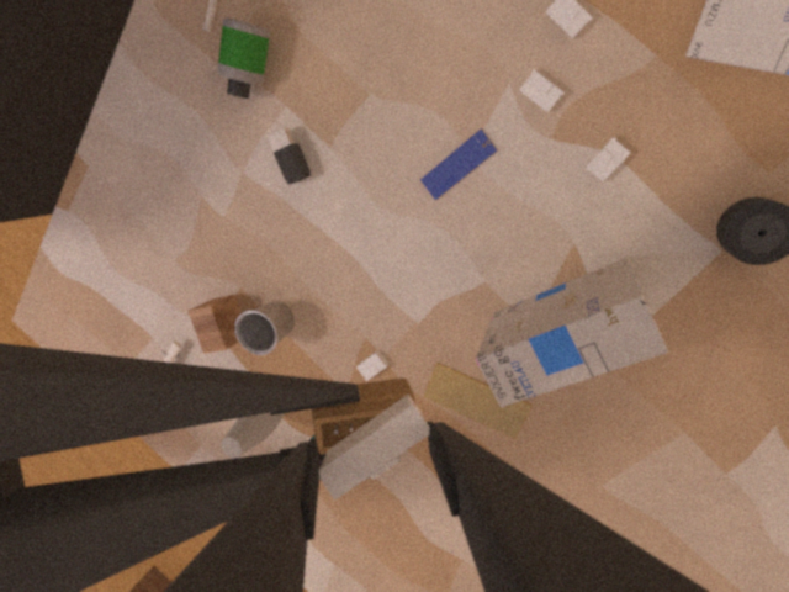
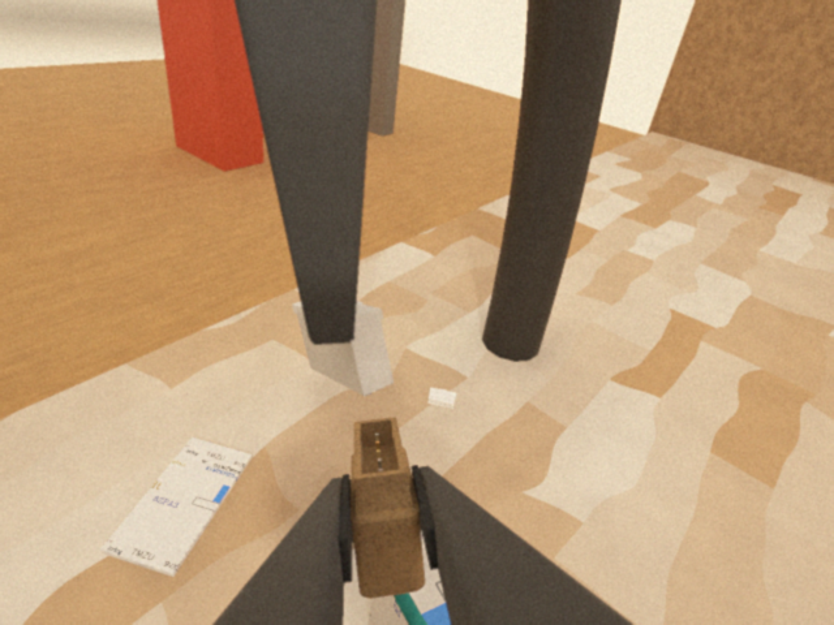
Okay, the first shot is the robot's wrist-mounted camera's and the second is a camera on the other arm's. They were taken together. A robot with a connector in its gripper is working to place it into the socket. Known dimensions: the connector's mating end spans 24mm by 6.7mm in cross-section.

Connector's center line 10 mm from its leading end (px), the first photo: (374, 445)
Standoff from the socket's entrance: 14.5 mm
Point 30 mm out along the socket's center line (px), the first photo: (371, 480)
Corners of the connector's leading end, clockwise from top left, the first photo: (327, 450), (408, 393), (423, 416), (343, 472)
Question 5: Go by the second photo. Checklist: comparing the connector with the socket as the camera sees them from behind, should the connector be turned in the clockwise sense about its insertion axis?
Yes
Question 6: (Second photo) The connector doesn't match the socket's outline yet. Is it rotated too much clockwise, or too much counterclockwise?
It's rotated too much counterclockwise.
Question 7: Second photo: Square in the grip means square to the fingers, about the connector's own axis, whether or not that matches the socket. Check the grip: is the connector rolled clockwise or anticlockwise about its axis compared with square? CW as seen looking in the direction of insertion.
Anticlockwise
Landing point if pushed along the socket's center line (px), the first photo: (373, 413)
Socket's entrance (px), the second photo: (377, 444)
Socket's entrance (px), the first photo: (366, 429)
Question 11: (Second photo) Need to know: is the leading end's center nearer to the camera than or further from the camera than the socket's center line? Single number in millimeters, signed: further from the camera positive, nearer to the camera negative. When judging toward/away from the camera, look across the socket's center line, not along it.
2.4
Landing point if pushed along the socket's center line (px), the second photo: (356, 441)
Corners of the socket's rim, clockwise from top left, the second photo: (359, 423), (390, 419), (399, 469), (361, 474)
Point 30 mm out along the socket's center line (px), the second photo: (363, 301)
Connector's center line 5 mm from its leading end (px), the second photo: (344, 353)
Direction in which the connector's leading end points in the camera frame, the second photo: [0.18, 0.94, 0.27]
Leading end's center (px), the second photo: (349, 376)
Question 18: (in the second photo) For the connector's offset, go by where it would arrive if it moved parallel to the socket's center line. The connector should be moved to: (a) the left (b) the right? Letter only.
b
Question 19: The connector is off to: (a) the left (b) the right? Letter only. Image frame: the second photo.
a
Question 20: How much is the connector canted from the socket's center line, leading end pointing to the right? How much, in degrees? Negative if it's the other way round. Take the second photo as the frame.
6
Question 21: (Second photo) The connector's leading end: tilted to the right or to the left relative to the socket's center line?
Right
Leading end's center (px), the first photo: (375, 433)
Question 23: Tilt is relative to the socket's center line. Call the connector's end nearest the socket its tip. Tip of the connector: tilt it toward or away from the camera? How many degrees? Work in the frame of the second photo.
Toward, 4°
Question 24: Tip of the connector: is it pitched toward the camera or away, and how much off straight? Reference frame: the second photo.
Away, 4°
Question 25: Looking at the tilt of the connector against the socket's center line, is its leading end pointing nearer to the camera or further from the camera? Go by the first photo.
Further
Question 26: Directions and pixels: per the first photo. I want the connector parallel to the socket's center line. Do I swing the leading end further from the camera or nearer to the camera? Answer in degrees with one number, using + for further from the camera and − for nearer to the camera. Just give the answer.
-6
